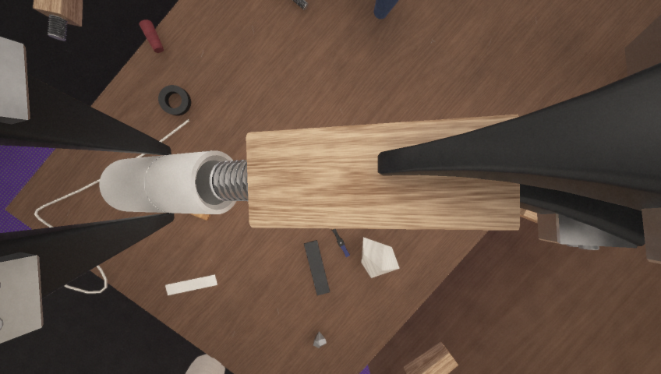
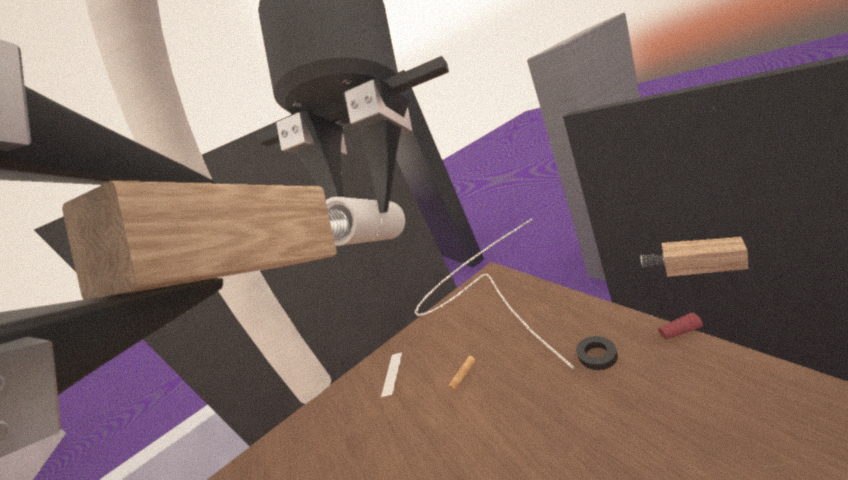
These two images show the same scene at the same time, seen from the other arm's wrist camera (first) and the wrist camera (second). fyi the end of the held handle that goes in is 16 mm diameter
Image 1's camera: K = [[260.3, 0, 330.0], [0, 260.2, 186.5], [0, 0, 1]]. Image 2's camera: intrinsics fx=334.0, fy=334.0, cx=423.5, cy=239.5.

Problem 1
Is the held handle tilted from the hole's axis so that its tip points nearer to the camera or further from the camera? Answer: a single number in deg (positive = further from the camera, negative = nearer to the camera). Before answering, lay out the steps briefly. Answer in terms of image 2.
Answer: If it were straight, the held handle would be seen about 38° from end-on
It's seen about 37° from end-on
Its back end leans 38 - 37 = 1° nearer to the camera, so its tip points further from the camera
Answer: 1

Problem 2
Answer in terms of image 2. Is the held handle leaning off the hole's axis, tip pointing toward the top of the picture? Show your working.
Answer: Tip at (336, 224)
50 mm back along its center line: (250, 231)
If it were straight, that would be at (250, 227)
The difference has a component of 4.0 px toward the bottom of the picture
At about 2.74 px/mm, that's 4.0 / 2.74 = 1.5 mm
Its back end leans asin(1.5 / 50) = 2° that way, so its tip points toward the top of the picture
Answer: yes

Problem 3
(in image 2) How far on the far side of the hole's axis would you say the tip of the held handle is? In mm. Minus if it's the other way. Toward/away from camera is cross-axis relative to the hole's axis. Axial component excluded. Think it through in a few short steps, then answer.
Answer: Image 2: tip at (336, 224), hole at (336, 221)
Image 1: tip at (223, 181), hole at (218, 182)
Let g be the gap along the axis, d the offset away from image 2's camera, and s the offset downward in image 2
s ≈ 1.7 mm
In image 2 it looks -0.1 mm out along the axis: 0.61 g + 0.79 d - 0.01 s = -0.1
In image 1 it looks 1.9 mm out along the axis: 0.69 g - 0.13 d + 0.71 s = 1.9
Solving: g = 0.9 mm, d = -0.8 mm
Answer: -0.8
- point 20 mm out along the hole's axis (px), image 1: (260, 181)
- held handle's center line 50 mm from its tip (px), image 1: (345, 177)
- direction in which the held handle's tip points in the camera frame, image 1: [-0.93, 0.01, 0.36]
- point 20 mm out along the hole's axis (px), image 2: (308, 222)
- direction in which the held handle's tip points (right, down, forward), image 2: [0.38, -0.09, 0.92]
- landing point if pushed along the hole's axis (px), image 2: (337, 224)
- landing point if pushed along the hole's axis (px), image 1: (222, 181)
